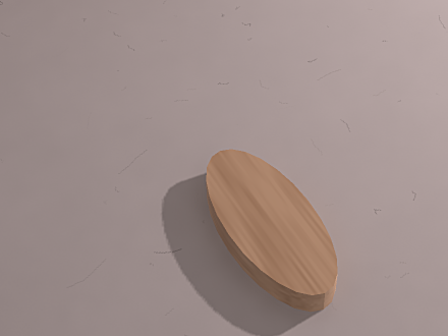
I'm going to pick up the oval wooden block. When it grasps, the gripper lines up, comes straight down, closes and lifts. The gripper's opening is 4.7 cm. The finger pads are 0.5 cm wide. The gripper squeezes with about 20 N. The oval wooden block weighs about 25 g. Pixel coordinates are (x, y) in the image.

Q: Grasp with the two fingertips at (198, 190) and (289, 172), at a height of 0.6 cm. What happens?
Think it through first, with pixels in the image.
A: Way in: clear.
The fingers overlap it by 0.7 cm from their tips.
Width at the pads: 3.4 cm
Once gripped, the pads press on it about 20° from head-on.
Weight: about 25 g
Center of mass: (268, 225), 3.2 cm horizontally from the middle of where it's gripped
The pads can hold that.
Answer: It's held firmly, and lifts cleanly.
